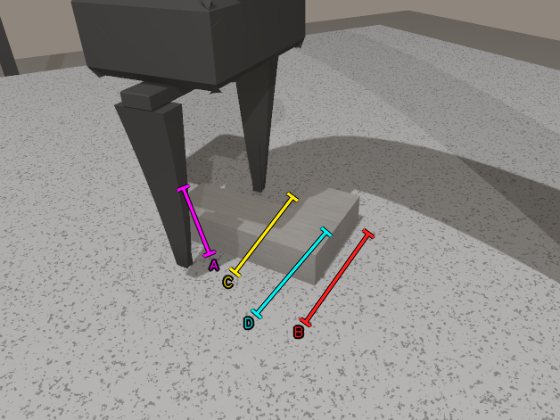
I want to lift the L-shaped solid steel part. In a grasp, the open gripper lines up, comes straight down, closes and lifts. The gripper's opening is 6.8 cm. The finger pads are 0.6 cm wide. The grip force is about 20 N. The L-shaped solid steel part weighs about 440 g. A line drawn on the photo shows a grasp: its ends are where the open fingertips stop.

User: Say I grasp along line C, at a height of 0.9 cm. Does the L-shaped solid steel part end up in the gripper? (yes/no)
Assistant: yes
